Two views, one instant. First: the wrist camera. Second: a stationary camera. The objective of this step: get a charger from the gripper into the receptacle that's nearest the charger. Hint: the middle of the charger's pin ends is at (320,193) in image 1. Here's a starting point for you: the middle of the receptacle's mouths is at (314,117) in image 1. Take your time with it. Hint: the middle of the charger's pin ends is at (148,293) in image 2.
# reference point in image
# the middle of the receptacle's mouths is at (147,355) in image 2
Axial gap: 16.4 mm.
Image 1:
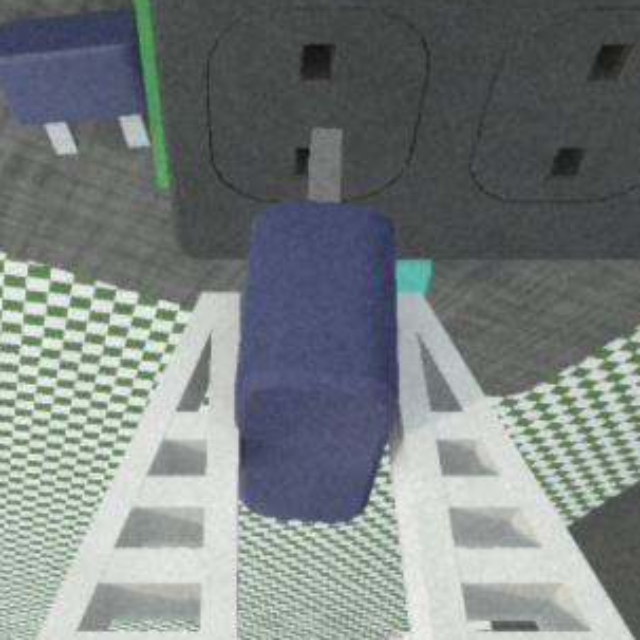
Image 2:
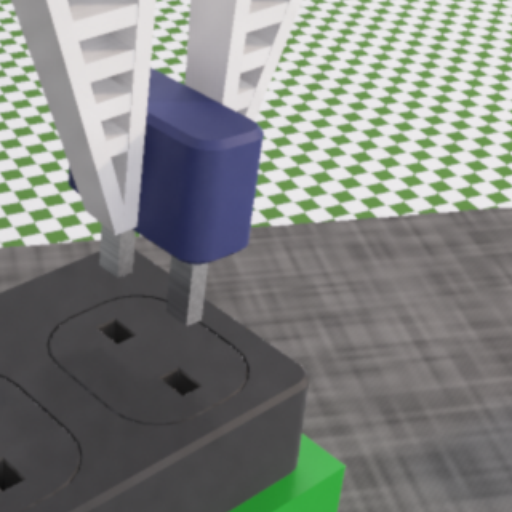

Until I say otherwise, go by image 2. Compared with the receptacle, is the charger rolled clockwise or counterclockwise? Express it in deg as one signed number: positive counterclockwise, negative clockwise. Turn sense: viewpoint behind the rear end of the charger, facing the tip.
0.0
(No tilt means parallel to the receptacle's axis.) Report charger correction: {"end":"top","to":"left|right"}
{"end":"top","to":"left"}
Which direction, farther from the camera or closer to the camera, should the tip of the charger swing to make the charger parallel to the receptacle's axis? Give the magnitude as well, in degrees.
Farther, 4.1 degrees
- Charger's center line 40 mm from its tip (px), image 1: (308,445)
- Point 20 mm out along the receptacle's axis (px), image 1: (321,211)
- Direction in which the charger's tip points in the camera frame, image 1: [0.09, -0.79, 0.61]
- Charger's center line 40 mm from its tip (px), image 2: (164,110)
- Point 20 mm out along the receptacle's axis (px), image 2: (149,279)
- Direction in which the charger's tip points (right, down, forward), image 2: [-0.09, 0.82, 0.57]
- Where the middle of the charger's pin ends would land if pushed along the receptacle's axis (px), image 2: (147,355)
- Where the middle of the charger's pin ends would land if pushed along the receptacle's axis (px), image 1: (314,117)
